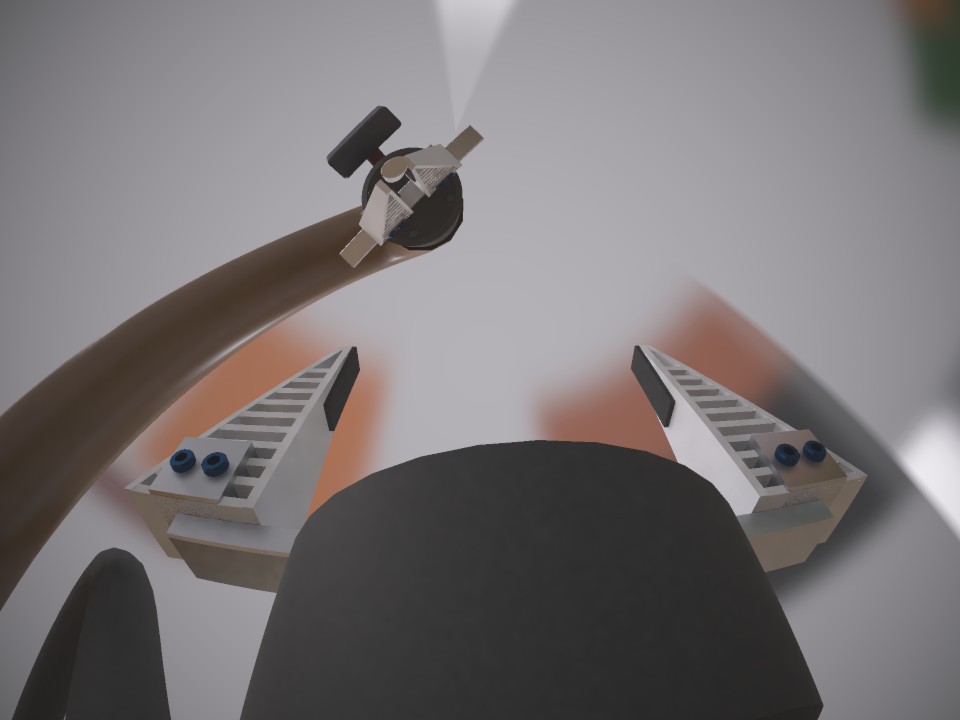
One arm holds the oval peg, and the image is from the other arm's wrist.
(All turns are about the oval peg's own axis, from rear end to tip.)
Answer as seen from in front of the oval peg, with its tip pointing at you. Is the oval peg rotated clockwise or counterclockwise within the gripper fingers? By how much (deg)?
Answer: 16.4 deg clockwise
